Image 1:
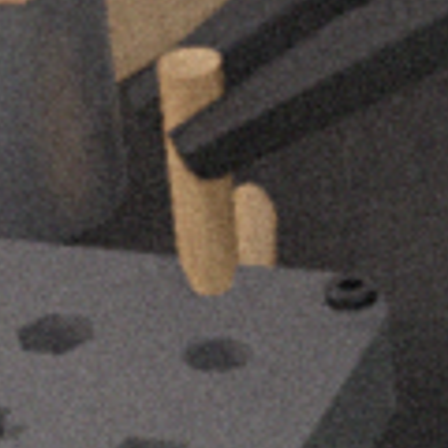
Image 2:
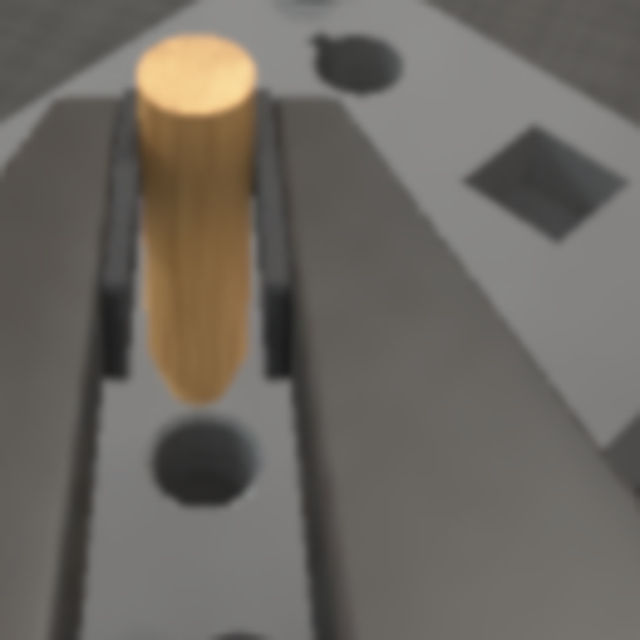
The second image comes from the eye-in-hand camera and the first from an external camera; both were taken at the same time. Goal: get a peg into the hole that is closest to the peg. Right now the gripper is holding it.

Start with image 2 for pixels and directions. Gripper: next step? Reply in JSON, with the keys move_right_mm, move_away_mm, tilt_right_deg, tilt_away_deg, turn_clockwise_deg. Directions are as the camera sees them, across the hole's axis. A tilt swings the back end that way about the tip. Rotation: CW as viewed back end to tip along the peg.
{"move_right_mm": 0.4, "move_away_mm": -0.2, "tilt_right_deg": 0, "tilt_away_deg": 0, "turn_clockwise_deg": 0}
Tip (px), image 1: (212, 285)
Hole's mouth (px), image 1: (219, 351)
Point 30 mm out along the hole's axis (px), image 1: (195, 128)
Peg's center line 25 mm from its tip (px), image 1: (192, 97)
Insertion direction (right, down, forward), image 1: [0.08, 0.87, 0.49]
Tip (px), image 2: (198, 380)
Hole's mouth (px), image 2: (204, 460)
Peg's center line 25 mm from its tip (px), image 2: (196, 128)
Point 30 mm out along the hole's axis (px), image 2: (205, 178)
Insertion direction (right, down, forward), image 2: [0.00, 0.74, 0.67]
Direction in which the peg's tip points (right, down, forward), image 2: [0.01, 0.74, 0.67]
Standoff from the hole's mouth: 9.3 mm
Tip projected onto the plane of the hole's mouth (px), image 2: (198, 458)
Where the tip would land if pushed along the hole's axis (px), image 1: (220, 353)
